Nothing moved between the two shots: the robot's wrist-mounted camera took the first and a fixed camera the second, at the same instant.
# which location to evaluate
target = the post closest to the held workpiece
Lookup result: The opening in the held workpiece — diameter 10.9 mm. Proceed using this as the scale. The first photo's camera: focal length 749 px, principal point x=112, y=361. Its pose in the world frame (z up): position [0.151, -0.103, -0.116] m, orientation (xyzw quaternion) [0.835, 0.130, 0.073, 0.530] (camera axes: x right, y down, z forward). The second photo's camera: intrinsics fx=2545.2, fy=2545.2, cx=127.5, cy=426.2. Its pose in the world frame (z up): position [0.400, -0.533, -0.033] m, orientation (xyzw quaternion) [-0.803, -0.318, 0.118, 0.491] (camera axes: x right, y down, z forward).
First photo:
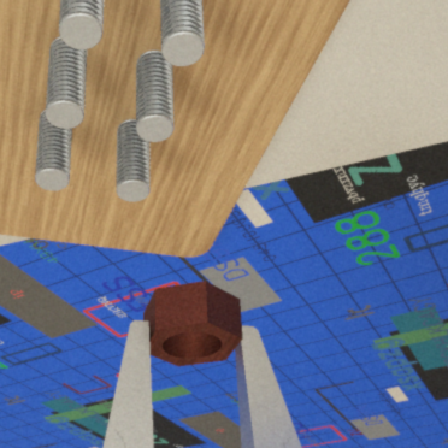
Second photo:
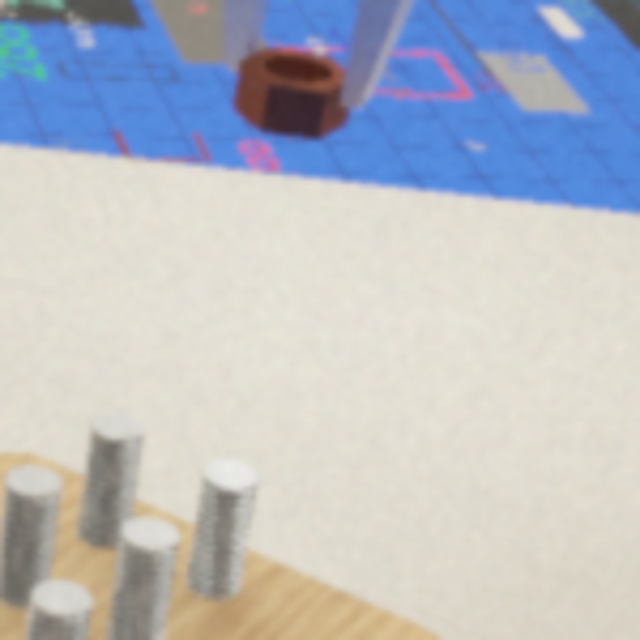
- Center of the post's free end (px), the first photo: x=183, y=50
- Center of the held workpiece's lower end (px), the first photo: x=190, y=305
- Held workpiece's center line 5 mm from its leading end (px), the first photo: x=191, y=328
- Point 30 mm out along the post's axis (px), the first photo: x=186, y=155
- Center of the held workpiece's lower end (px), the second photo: x=289, y=118
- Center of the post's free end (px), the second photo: x=231, y=474
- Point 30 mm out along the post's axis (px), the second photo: x=257, y=318
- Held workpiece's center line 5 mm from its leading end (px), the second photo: x=294, y=89
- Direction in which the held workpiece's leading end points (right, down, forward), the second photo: [-0.13, 0.86, 0.49]
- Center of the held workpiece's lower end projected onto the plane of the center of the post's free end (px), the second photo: x=230, y=473
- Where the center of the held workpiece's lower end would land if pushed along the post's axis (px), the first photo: x=182, y=50
